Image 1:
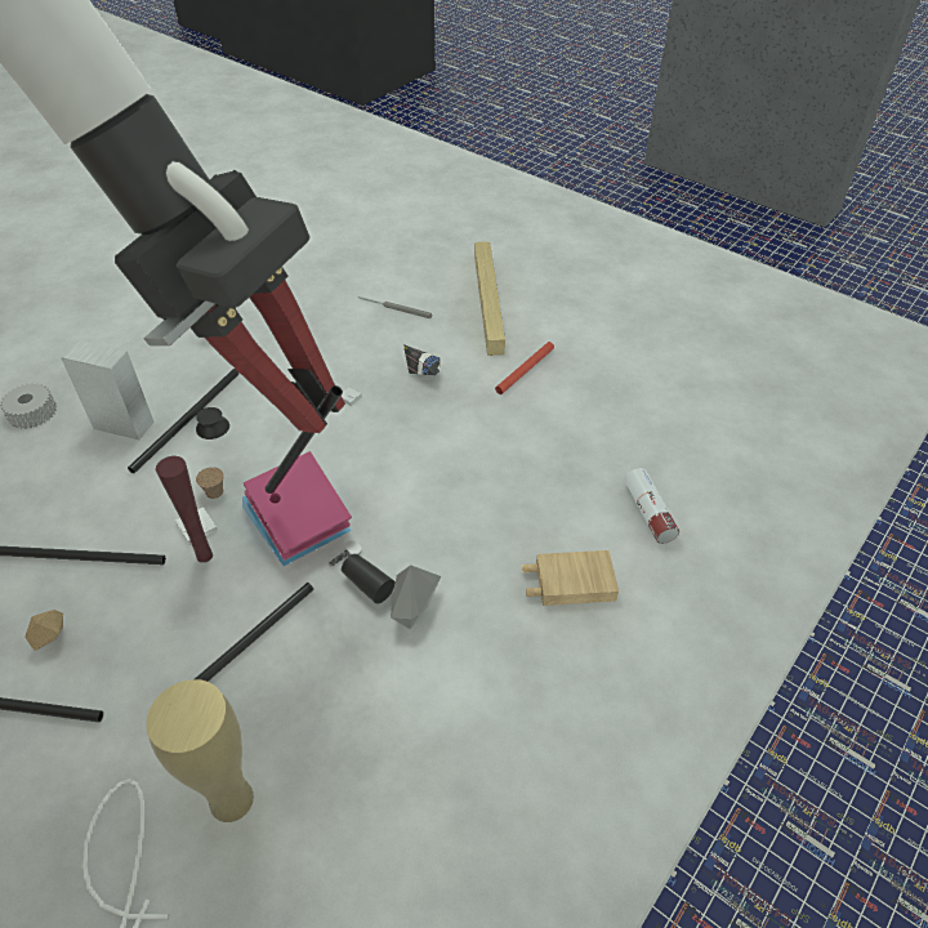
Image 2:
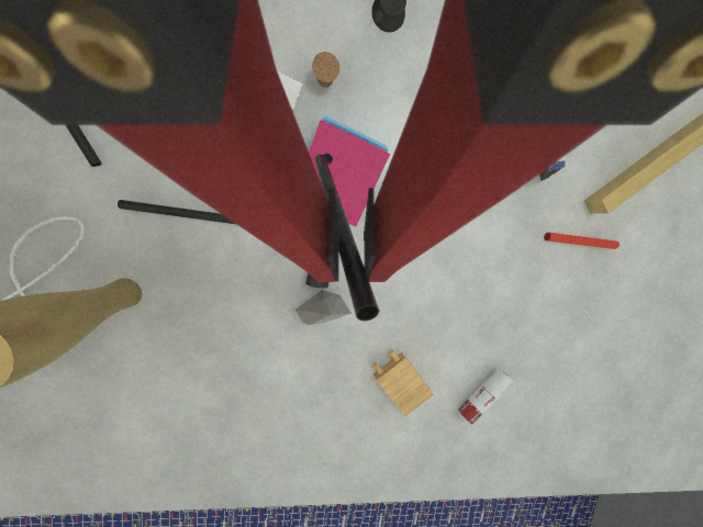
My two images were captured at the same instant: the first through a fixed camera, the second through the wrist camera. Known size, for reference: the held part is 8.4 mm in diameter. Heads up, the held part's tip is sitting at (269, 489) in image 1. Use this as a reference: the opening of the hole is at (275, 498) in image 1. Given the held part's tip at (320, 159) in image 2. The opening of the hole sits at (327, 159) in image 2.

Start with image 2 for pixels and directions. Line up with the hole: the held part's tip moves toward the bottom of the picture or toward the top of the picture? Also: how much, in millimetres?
down, 2 mm
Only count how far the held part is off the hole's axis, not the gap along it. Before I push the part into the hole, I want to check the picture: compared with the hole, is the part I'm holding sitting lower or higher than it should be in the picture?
higher
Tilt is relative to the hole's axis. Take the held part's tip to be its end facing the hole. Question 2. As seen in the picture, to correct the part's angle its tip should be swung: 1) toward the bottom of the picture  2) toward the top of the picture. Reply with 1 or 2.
1
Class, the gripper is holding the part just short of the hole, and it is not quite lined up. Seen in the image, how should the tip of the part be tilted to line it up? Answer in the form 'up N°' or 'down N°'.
down 12°
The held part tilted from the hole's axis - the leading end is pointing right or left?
left
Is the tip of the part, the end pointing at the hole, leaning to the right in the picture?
No
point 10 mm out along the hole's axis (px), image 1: (275, 493)
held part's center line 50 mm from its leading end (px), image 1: (289, 461)
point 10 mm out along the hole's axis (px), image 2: (326, 160)
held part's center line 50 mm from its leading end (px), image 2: (328, 187)
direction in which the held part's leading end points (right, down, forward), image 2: [-0.19, -0.63, 0.75]
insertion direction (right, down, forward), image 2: [0.00, -0.46, 0.89]
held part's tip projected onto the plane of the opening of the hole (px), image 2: (322, 156)
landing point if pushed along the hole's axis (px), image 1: (270, 499)
